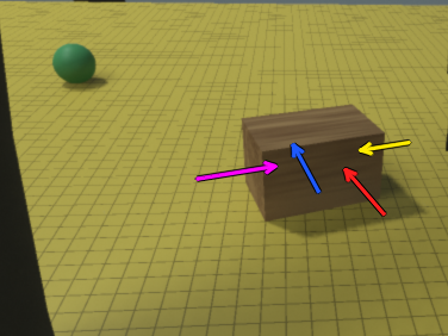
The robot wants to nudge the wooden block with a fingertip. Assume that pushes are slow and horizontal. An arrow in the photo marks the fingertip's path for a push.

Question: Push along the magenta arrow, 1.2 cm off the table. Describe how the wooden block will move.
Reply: It slides, and turns clockwise by about 20° (seen from above).
